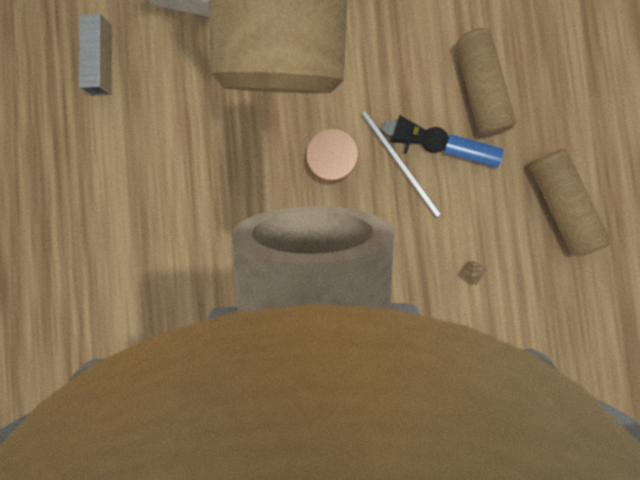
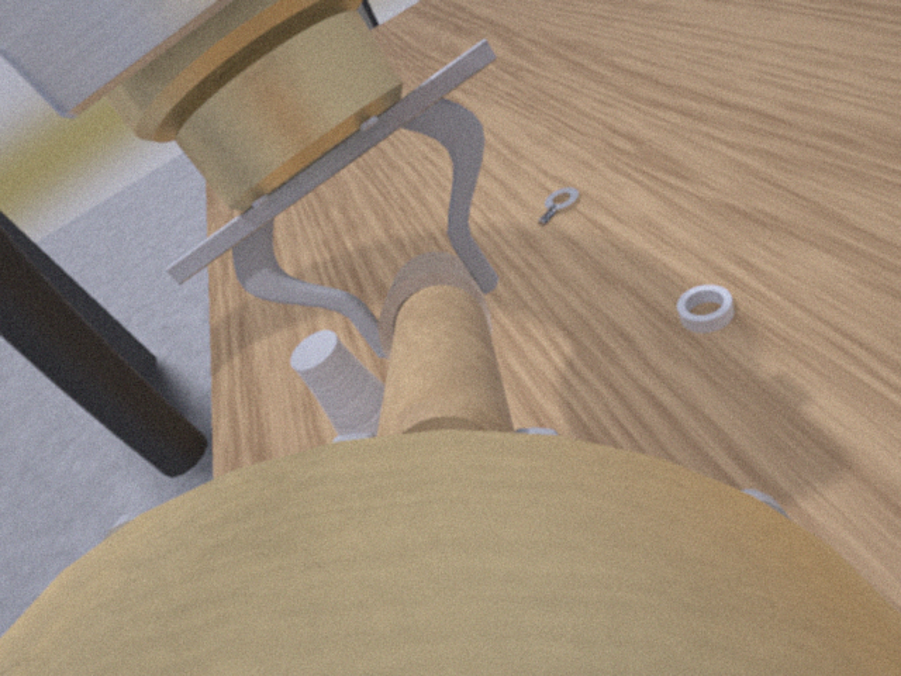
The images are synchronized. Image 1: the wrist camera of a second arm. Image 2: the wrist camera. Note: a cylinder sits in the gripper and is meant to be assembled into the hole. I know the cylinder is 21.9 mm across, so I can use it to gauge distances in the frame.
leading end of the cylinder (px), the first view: (278, 90)
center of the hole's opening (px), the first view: (312, 230)
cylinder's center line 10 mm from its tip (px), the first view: (278, 25)
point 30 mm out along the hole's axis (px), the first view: (309, 69)
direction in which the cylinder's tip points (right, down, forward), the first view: [-0.04, 0.96, 0.28]
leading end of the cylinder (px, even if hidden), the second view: (441, 327)
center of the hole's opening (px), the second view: (435, 329)
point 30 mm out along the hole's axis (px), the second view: (434, 359)
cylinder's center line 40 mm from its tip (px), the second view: (444, 401)
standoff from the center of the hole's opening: 26.8 mm
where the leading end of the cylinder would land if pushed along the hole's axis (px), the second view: (441, 304)
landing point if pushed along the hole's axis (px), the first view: (284, 239)
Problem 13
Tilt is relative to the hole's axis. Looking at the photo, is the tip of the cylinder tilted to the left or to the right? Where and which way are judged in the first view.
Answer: To the left.
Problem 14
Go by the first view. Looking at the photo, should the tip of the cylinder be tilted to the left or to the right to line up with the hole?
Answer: To the right.
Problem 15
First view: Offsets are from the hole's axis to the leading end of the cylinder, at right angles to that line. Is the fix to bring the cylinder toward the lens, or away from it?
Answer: Away from the lens, 4.8 mm.
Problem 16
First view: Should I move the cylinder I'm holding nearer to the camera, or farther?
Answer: I should move it farther.
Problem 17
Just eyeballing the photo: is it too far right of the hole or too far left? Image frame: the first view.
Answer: It's too far left.
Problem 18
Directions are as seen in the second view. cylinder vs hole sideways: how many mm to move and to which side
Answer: 1.7 mm, left
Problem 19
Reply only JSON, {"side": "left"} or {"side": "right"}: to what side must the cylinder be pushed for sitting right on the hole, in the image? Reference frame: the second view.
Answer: {"side": "left"}
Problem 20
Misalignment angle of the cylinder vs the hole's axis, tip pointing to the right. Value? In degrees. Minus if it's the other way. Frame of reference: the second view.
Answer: 0
